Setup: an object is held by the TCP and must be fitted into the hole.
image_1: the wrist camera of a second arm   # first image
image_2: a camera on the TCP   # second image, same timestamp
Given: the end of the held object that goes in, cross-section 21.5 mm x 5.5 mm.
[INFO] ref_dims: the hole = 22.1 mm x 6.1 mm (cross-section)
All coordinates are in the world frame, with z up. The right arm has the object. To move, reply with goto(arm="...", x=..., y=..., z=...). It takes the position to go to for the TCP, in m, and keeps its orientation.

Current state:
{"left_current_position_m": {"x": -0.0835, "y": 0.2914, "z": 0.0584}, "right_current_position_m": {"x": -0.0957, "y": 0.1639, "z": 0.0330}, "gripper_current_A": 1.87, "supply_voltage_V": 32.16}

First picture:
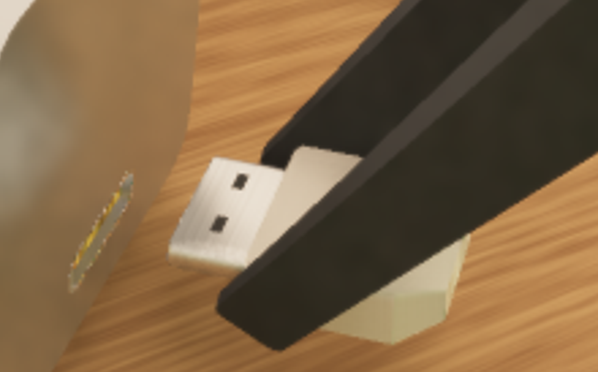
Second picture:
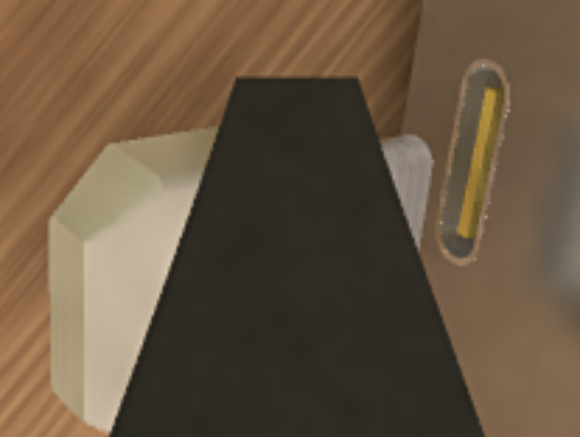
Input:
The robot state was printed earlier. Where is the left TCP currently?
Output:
{"x": -0.0835, "y": 0.2914, "z": 0.0584}

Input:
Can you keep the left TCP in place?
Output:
goto(arm="left", x=-0.0835, y=0.2914, z=0.0584)
